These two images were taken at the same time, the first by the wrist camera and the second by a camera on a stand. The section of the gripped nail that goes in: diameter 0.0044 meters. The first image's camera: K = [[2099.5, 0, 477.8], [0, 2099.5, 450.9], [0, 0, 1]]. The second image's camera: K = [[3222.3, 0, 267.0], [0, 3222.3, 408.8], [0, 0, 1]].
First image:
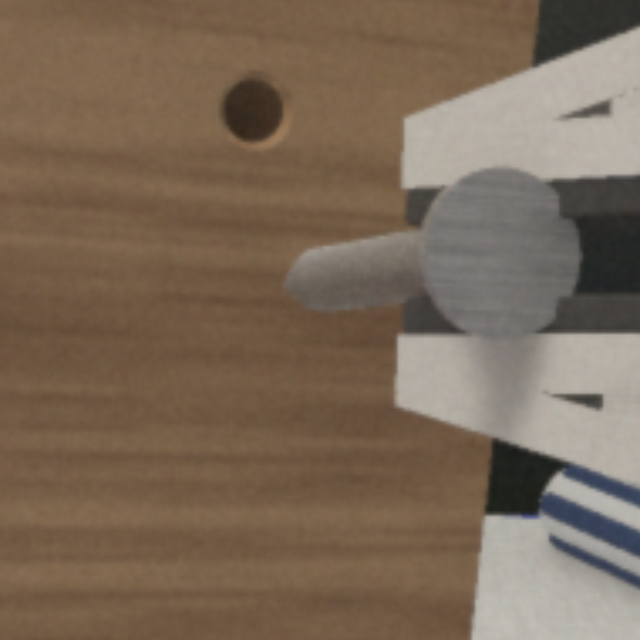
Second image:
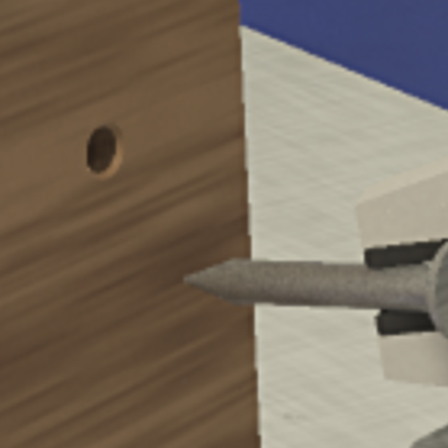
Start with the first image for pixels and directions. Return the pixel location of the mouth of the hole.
(256, 111)
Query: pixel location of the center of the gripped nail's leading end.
(287, 284)
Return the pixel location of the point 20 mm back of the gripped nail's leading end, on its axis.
(397, 268)
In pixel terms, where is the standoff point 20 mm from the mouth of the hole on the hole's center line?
(364, 125)
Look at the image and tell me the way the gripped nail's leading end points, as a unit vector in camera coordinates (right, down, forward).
[-0.43, -0.02, 0.90]
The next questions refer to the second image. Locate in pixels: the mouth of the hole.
(105, 150)
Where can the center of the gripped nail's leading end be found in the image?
(185, 279)
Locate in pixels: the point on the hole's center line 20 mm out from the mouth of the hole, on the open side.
(264, 182)
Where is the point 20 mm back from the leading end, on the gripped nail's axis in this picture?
(340, 285)
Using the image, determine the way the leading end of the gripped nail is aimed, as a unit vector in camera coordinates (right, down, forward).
[-0.75, -0.05, 0.66]
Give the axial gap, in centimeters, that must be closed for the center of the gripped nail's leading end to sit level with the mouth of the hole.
0.97 cm
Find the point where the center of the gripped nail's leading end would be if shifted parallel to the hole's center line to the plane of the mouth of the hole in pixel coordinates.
(111, 263)
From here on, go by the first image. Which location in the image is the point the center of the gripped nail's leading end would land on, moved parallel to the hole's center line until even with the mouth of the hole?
(239, 269)
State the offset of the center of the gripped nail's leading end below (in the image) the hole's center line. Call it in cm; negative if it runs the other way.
+1.17
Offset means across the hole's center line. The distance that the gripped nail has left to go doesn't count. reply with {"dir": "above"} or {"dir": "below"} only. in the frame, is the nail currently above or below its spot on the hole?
{"dir": "below"}
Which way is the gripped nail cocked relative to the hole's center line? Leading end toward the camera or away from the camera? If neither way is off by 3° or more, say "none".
away
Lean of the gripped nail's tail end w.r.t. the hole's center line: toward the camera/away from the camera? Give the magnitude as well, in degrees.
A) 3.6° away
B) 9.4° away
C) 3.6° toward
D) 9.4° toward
C
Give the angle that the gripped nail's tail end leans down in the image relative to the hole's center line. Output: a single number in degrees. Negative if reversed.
-9.2
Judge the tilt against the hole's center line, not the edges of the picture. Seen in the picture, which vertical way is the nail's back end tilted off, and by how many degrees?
Up, 9.2°
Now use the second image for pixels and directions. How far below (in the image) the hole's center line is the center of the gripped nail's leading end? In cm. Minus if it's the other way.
+1.09
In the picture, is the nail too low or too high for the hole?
It's too low in the picture.
